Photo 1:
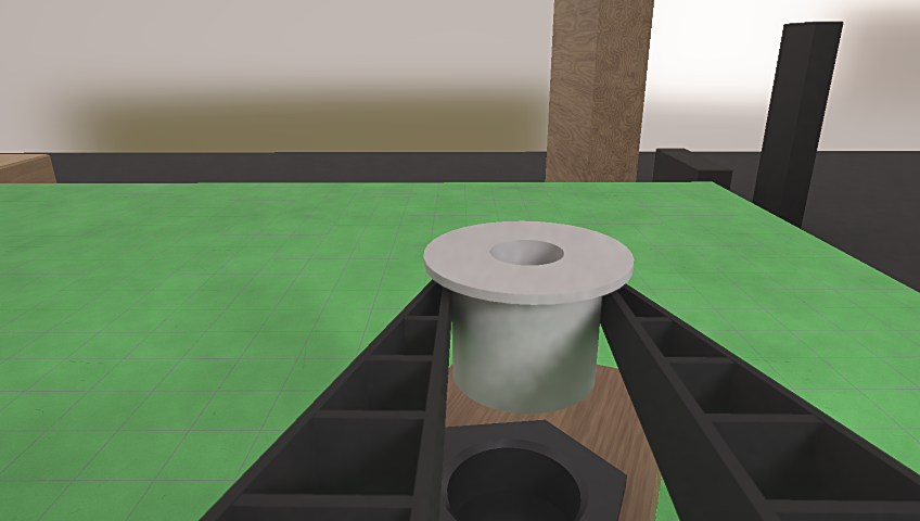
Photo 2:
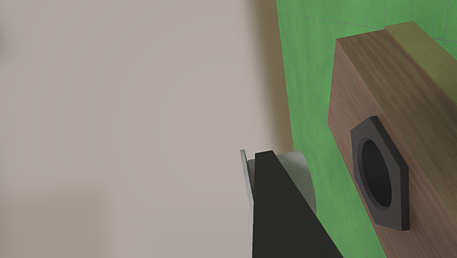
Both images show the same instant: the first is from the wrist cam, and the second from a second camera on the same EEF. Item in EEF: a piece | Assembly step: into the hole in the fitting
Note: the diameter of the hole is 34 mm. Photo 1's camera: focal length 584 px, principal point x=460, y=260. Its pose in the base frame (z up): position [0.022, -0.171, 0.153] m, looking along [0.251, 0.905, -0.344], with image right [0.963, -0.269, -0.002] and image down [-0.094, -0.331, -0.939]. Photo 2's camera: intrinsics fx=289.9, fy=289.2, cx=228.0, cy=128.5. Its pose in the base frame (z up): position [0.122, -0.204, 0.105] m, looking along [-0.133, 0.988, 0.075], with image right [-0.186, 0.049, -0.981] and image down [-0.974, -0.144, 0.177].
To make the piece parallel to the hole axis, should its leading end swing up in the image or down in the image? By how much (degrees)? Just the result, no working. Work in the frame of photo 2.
Down, 1 degree
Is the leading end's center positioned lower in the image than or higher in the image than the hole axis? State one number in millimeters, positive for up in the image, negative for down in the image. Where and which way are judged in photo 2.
1
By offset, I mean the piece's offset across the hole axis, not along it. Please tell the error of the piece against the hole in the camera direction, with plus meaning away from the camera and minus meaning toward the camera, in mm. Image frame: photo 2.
-1 mm
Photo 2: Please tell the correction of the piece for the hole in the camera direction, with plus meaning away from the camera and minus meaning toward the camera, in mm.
+1 mm
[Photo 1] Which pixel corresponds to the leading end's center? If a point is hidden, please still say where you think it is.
x=523, y=371
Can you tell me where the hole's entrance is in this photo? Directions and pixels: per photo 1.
x=513, y=484
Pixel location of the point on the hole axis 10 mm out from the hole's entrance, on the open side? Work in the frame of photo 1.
x=514, y=452
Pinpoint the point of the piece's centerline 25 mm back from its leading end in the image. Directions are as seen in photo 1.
x=526, y=273
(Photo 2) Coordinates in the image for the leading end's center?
x=306, y=182
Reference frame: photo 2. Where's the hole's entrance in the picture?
x=372, y=173
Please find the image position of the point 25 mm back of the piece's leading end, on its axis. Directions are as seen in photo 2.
x=258, y=190
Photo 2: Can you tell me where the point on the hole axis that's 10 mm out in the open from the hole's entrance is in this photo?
x=352, y=176
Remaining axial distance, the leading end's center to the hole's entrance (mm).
33 mm
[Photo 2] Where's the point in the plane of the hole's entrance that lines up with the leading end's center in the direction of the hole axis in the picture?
x=372, y=171
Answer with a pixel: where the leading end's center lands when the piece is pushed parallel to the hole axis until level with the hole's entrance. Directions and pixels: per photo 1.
x=518, y=484
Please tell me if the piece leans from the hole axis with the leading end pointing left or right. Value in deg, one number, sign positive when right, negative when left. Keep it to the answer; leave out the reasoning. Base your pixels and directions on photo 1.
0
